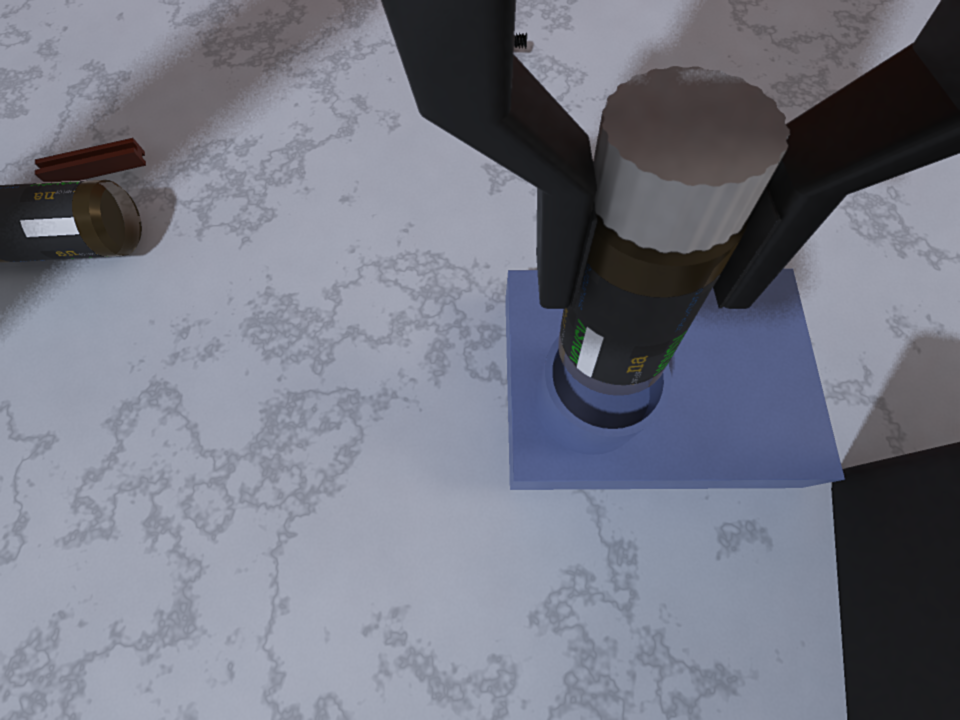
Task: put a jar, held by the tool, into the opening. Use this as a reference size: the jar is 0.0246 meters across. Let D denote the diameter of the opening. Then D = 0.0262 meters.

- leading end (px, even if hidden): (611, 350)
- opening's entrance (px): (607, 374)
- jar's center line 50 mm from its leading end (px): (671, 182)
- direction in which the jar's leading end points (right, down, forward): [0.04, 0.48, 0.88]
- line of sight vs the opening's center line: 22.9°
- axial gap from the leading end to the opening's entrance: 4.1 mm
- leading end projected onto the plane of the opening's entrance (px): (607, 356)
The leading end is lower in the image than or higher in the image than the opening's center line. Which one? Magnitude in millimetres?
higher, 4.4 mm
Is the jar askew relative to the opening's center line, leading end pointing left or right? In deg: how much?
right, 2.3°
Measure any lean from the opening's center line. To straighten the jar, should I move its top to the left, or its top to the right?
Top to the right
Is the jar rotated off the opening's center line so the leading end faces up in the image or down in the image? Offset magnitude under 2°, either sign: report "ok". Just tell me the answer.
down
